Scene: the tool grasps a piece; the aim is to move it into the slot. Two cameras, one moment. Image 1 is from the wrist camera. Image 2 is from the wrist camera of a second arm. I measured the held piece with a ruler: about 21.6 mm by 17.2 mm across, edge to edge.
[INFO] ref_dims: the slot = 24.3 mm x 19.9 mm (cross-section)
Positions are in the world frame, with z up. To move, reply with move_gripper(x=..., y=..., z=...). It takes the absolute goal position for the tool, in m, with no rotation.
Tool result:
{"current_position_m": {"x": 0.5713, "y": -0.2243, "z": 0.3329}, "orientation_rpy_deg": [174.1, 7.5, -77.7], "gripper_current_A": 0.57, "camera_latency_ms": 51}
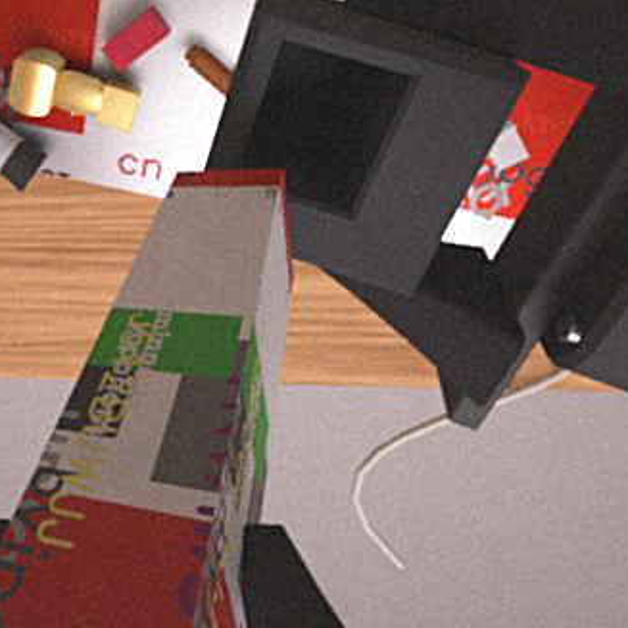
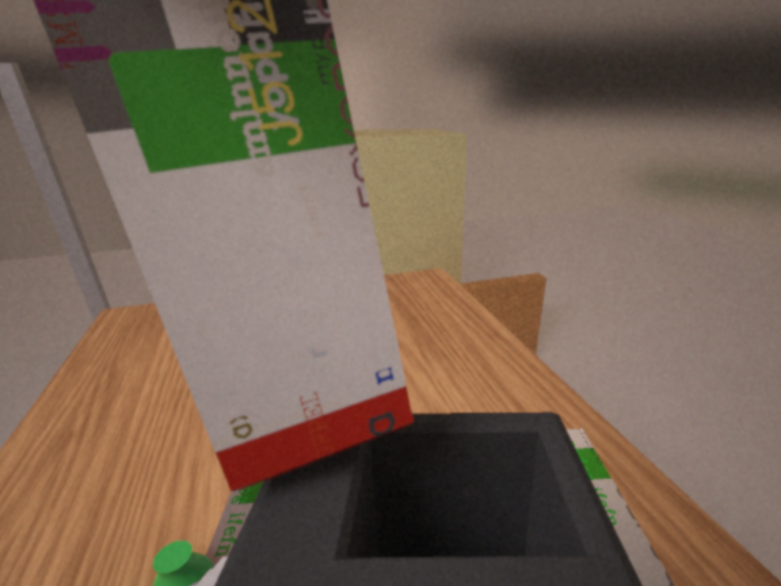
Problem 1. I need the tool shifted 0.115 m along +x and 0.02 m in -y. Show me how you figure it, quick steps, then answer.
Now at {"x": 0.5713, "y": -0.2243, "z": 0.3329}
Move by {"x": 0.1150, "y": -0.0200, "z": 0.0000}
x: 0.5713 + 0.1150 = 0.6863
y: -0.2243 - 0.0200 = -0.2443
z: 0.3329 + 0.0000 = 0.3329
Answer: move_gripper(x=0.6863, y=-0.2443, z=0.3329)
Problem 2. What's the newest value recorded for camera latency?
51 ms
